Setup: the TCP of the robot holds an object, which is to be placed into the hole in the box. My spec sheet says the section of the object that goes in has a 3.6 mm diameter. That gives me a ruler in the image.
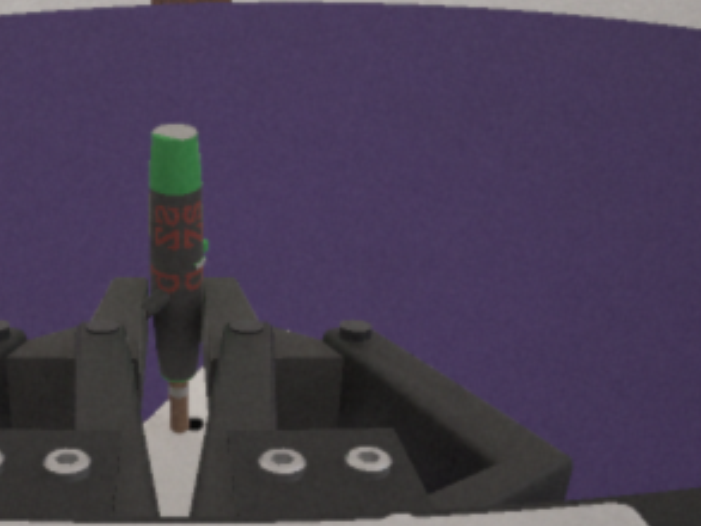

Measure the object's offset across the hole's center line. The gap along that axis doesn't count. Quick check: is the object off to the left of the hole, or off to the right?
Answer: It's off to the left.

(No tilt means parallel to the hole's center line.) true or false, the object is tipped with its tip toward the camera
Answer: true

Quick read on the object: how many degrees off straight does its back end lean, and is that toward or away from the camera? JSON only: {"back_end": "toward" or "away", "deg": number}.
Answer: {"back_end": "away", "deg": 5.6}

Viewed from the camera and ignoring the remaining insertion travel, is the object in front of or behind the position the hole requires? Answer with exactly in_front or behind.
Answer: in_front
